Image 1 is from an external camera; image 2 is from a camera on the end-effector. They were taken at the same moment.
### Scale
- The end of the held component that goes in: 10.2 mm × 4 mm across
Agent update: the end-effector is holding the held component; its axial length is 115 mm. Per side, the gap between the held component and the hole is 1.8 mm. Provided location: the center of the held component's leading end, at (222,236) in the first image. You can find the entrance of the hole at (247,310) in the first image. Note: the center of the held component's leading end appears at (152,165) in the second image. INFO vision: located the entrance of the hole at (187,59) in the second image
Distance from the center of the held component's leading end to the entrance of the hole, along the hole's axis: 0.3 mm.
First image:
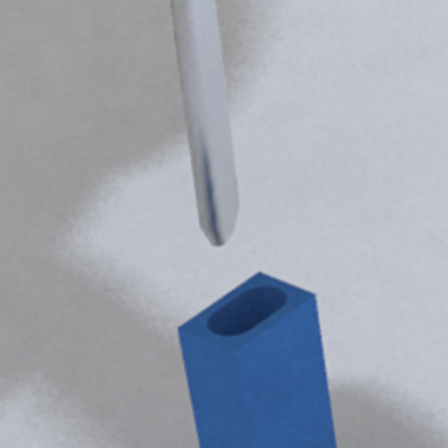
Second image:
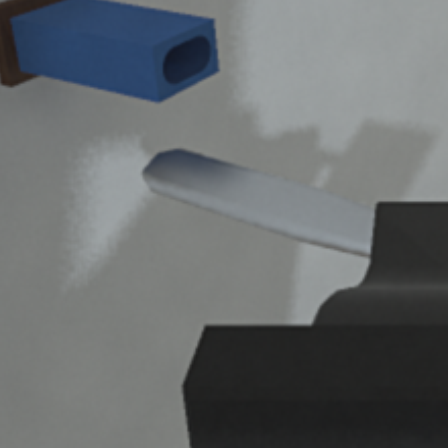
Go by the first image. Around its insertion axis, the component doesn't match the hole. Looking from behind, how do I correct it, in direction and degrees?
Clockwise by 23°
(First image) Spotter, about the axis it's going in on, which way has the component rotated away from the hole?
Counterclockwise
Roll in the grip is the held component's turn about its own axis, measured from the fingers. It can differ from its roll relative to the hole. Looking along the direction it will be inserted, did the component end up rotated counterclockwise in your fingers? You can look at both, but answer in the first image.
Yes
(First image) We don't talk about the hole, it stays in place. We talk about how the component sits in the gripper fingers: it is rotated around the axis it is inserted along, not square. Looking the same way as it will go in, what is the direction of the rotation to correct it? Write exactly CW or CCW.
CW
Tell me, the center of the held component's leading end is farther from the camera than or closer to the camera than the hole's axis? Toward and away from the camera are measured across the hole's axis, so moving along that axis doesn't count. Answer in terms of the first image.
Farther
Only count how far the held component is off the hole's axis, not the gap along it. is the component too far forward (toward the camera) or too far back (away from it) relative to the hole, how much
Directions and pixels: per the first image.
too far back, 21.1 mm
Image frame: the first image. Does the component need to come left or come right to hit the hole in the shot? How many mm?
Right, 1.8 mm
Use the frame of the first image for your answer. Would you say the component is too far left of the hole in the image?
Yes
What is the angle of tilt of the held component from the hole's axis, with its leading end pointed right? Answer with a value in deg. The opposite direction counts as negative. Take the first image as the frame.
-2
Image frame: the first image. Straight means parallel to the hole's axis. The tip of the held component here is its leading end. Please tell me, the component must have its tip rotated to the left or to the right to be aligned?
To the right.
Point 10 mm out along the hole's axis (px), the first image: (237,254)
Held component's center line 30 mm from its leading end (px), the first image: (200,62)
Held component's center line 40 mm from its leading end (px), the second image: (327,220)
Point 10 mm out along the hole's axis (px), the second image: (229,67)
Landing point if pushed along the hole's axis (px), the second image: (151,165)
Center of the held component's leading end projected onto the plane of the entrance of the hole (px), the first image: (222,238)
